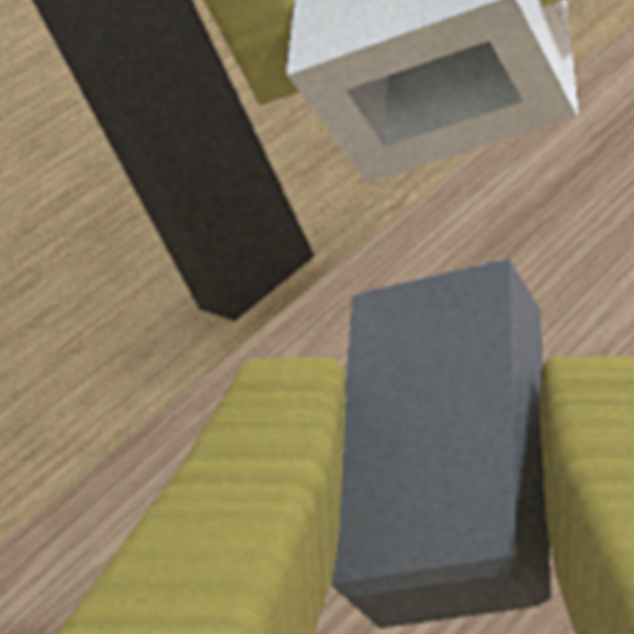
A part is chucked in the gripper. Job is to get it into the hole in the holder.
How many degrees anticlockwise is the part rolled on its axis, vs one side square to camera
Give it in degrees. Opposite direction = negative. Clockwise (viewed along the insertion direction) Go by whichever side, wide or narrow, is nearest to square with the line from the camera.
23

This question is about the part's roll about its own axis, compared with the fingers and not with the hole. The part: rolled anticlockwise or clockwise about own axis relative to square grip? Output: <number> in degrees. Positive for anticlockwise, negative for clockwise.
22

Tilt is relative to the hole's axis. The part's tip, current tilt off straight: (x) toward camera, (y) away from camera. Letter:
x

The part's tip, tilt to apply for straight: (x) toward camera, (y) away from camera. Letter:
y

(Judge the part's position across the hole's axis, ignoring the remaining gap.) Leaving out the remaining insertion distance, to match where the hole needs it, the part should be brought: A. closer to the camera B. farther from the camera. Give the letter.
A

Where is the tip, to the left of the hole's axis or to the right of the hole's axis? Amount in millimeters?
right, 1.2 mm

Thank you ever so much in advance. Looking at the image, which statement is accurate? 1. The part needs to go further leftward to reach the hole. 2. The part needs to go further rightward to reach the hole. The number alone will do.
1
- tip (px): (447, 295)
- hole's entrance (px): (434, 95)
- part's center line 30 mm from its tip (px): (441, 599)
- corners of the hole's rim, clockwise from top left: (345, 90), (489, 40), (524, 101), (384, 147)
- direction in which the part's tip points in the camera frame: [0.03, -0.77, 0.64]
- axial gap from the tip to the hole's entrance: 25.6 mm
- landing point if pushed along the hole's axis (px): (445, 106)
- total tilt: 2°
